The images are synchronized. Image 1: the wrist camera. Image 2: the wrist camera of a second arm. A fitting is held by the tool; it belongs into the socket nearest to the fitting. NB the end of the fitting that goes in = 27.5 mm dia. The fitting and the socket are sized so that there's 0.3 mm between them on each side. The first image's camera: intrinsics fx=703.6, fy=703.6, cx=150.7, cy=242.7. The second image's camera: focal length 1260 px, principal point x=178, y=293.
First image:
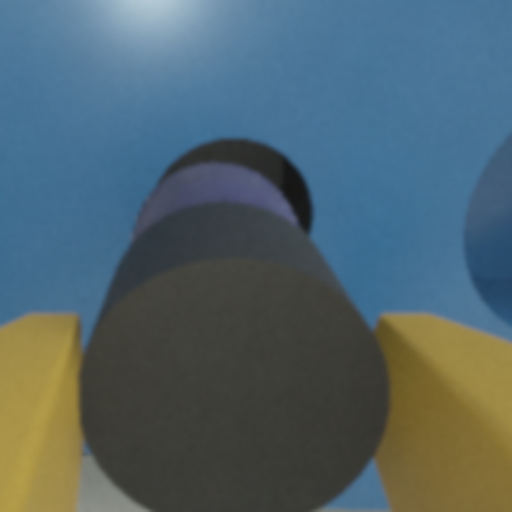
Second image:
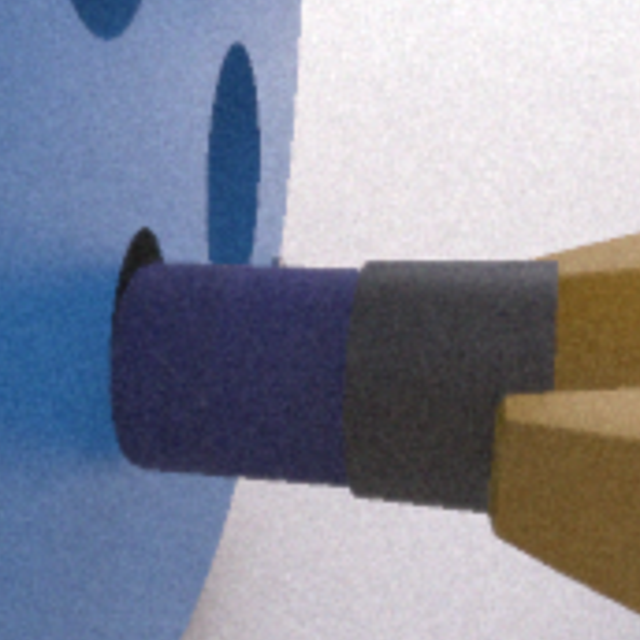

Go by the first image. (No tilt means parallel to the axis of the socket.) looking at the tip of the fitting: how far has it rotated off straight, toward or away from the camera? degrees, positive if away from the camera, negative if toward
+3°

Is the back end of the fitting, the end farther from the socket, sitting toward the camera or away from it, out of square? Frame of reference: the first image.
Toward the camera

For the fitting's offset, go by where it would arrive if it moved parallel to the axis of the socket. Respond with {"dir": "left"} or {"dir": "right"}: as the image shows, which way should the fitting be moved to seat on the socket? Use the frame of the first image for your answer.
{"dir": "right"}

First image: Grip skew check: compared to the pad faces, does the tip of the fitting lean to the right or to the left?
right

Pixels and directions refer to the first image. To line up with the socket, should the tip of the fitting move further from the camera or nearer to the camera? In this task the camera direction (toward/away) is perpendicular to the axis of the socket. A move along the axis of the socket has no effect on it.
nearer

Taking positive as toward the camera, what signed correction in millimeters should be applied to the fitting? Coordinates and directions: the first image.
+3 mm
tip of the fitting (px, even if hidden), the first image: x=213, y=240
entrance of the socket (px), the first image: x=230, y=219
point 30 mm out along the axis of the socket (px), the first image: x=254, y=294
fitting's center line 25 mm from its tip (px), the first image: x=220, y=298
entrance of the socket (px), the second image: x=141, y=331
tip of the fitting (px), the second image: x=144, y=365
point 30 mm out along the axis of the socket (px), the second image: x=367, y=346
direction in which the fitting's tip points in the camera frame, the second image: [-0.95, -0.04, 0.30]
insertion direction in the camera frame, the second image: [-0.97, -0.05, 0.24]
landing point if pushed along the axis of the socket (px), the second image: x=137, y=364
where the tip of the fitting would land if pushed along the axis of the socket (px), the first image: x=213, y=238
